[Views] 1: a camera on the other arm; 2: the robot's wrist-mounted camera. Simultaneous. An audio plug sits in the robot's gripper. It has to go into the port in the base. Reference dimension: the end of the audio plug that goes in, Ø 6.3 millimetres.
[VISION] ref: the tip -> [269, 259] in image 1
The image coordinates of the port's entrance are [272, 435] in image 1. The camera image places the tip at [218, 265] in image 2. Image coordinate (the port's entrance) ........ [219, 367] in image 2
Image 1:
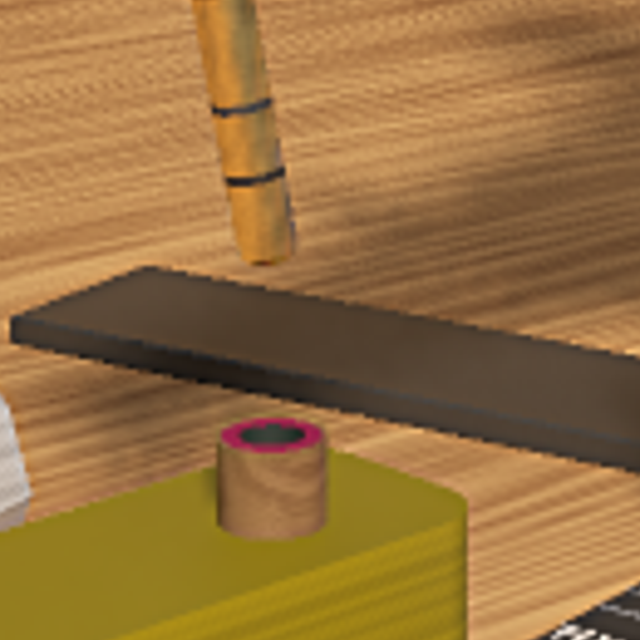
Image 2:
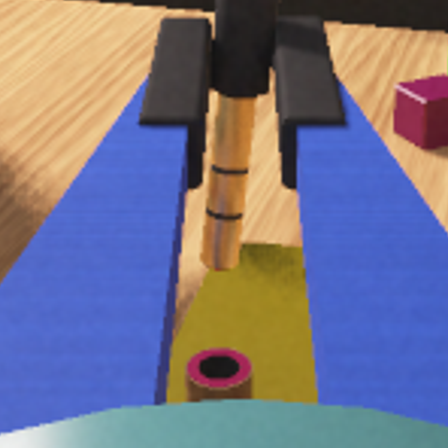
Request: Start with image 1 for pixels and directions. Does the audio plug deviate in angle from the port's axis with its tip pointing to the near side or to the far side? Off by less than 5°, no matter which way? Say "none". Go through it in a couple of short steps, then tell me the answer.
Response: If it were straight, the audio plug would be seen about 74° from end-on
It's seen about 72° from end-on
Its rear end leans 74 - 72 = 2° to the near side, so its tip points to the far side
So: none
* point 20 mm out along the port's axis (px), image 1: [269, 250]
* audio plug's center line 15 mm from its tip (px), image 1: [244, 121]
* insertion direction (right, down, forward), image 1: [0.00, 0.98, 0.21]
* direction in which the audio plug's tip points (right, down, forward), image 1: [0.16, 0.96, 0.25]
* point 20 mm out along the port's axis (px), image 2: [218, 260]
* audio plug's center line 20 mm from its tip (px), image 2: [231, 148]
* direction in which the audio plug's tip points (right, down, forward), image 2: [-0.11, 0.98, 0.14]
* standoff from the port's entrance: 19.1 mm
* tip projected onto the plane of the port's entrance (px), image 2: [219, 367]
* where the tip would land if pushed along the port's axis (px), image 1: [271, 435]
